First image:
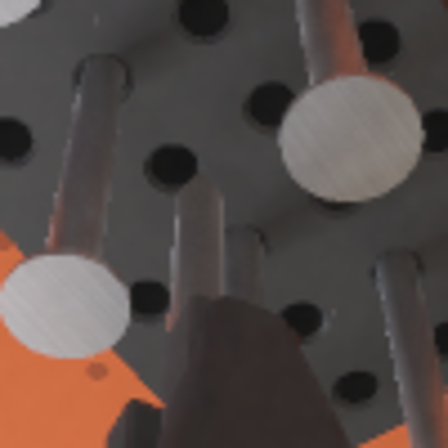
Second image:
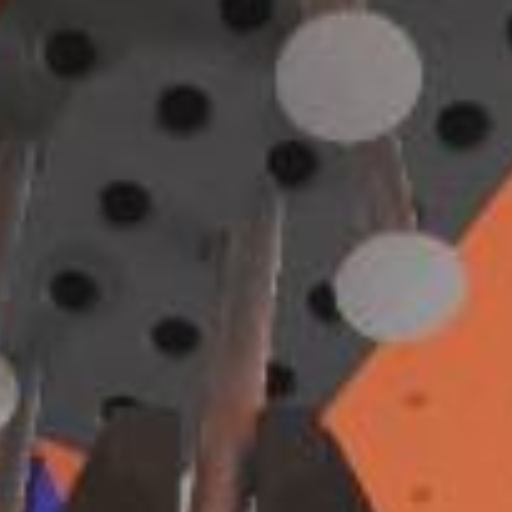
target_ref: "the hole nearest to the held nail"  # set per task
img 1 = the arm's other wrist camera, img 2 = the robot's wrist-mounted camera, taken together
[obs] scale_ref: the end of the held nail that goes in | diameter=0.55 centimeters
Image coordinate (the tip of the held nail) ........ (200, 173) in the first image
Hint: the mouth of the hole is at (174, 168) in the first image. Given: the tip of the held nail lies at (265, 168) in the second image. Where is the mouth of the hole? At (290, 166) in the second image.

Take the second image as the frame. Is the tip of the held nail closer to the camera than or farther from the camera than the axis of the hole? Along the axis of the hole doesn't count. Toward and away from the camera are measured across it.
Closer
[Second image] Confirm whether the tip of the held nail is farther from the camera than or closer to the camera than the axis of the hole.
Closer
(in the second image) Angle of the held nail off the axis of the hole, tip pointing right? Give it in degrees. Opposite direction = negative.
6
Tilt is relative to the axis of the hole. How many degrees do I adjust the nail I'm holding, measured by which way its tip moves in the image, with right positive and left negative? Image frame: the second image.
-6°
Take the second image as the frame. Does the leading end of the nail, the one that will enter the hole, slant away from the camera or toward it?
toward
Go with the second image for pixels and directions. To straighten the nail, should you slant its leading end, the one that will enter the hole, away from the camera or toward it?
away
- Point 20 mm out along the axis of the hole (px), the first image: (170, 255)
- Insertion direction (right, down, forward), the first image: [0.02, -0.44, 0.90]
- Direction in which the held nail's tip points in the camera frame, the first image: [0.03, -0.34, 0.94]
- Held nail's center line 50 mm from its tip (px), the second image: (226, 454)
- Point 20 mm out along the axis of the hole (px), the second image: (298, 251)
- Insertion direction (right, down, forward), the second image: [0.00, -0.66, 0.75]
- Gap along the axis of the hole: 4.7 mm
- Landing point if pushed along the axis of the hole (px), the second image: (264, 150)
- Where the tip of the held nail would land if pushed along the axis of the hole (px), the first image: (201, 155)
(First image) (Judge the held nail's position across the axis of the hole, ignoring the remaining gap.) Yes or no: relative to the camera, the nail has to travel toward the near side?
No
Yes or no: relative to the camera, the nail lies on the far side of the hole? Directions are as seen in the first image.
No
